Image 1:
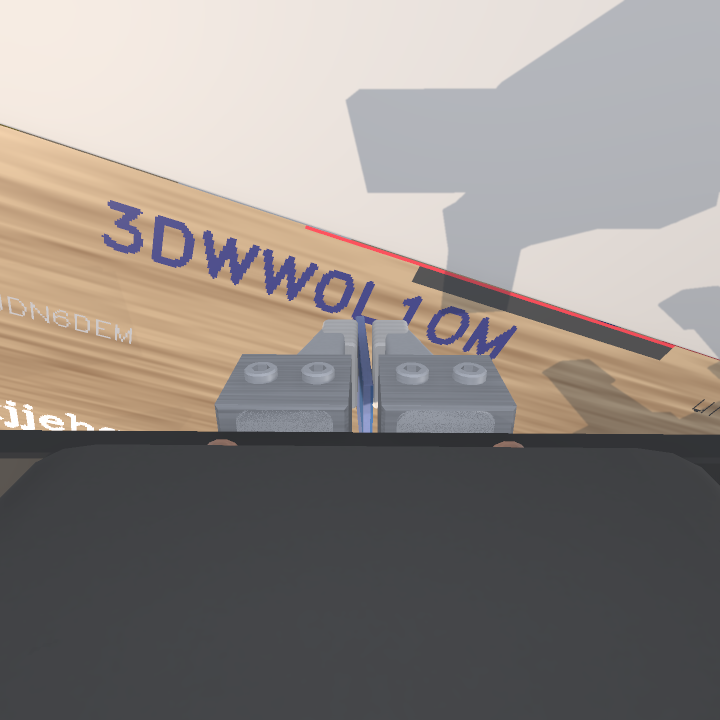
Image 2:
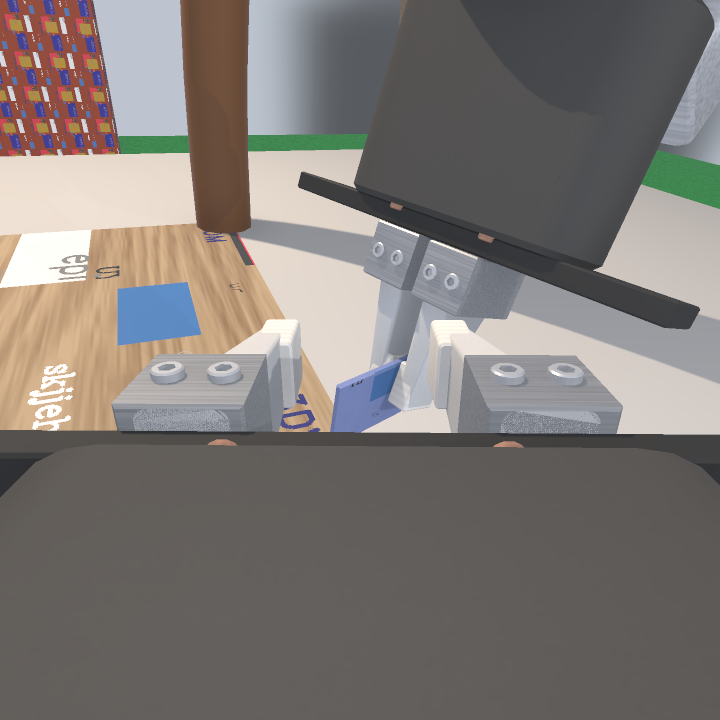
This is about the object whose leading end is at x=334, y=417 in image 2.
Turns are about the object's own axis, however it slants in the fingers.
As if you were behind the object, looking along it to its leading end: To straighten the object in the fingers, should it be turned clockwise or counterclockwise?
Clockwise
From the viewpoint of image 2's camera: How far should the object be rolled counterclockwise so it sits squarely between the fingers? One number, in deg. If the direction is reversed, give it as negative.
5
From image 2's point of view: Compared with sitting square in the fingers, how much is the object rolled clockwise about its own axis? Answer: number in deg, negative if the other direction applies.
5
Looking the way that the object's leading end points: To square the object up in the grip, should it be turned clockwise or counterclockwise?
Clockwise
